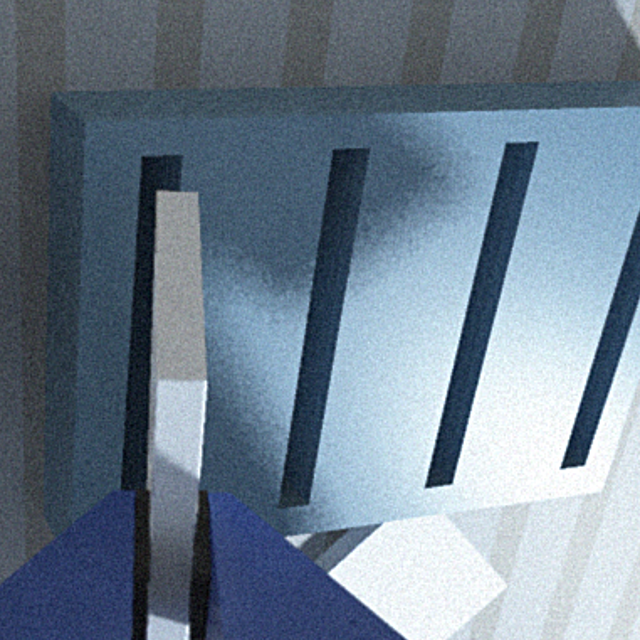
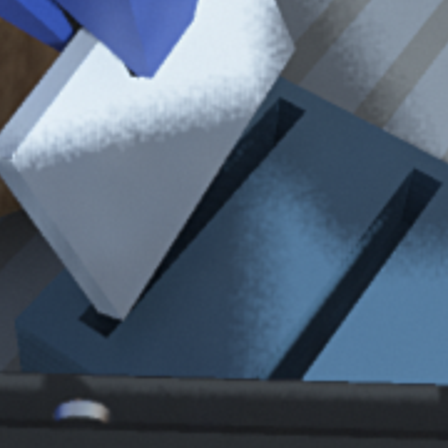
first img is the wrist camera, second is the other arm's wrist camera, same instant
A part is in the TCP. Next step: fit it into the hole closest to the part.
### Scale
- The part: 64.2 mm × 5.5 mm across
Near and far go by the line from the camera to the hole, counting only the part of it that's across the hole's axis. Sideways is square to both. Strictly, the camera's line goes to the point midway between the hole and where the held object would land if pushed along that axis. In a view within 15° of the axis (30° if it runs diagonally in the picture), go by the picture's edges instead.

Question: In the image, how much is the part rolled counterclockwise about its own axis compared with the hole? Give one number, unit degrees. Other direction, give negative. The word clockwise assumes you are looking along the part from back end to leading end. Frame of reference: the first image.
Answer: 4
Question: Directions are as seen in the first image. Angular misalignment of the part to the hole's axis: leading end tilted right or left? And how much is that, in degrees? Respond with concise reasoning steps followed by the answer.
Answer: Leading end at [168, 384]
30 mm back along its center line: [169, 515]
If it were straight, that would be at [246, 480]
The difference has a component of 81.9 px left
At about 7.4 px/mm, that's 81.9 / 7.4 = 11.1 mm
Its back end leans asin(11.1 / 30) = 22° that way, so its leading end points right
So: right, 22°
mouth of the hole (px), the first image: [147, 360]
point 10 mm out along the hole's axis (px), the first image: [168, 387]
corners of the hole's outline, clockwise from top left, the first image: [141, 156], [183, 154], [152, 526], [117, 531]
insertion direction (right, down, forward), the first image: [-0.32, -0.54, 0.78]
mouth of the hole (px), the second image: [201, 206]
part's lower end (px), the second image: [204, 171]
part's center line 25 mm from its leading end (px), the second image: [153, 80]
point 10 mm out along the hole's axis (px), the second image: [202, 173]
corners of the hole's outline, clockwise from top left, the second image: [279, 96], [306, 111], [106, 338], [77, 319]
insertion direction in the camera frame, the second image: [-0.04, 0.72, 0.70]
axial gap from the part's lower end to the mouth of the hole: 9.8 mm
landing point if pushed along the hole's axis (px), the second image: [202, 204]
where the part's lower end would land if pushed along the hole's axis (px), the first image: [147, 357]
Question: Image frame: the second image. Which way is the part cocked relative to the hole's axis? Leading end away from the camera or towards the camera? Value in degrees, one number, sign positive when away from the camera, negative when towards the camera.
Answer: -2
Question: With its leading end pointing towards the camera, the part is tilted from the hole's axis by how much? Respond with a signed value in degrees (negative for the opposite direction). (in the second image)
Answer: 2
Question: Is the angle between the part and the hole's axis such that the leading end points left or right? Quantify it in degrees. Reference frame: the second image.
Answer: right, 22°
